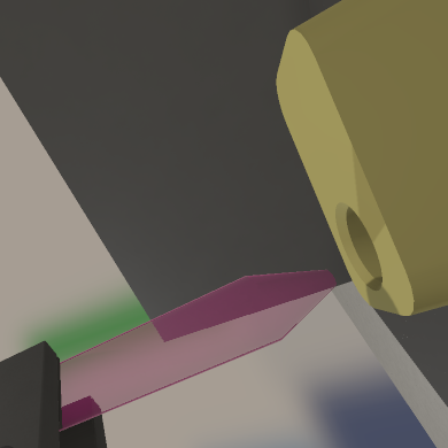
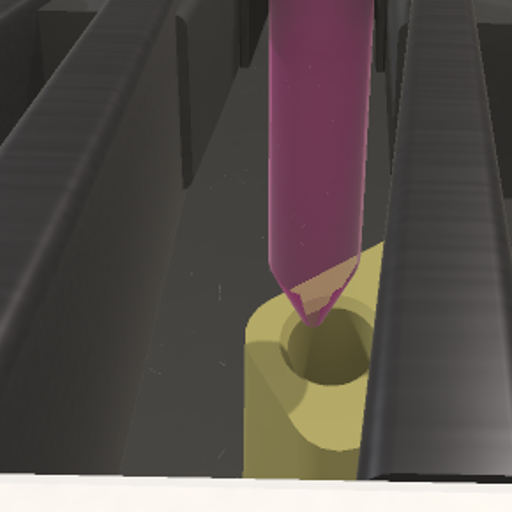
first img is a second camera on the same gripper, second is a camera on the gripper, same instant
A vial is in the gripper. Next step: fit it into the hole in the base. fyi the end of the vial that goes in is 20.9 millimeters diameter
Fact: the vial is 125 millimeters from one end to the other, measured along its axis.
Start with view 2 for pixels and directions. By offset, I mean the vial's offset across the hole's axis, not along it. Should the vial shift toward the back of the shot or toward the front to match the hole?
Toward the back

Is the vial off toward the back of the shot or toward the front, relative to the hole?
Toward the front

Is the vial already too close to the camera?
Yes

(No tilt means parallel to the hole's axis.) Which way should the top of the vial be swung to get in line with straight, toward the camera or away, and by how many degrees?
Away from the camera, 9.8°

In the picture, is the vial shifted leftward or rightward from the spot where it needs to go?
It's shifted leftward.

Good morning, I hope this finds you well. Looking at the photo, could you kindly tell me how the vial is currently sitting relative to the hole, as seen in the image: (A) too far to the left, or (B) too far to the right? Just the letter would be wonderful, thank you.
A
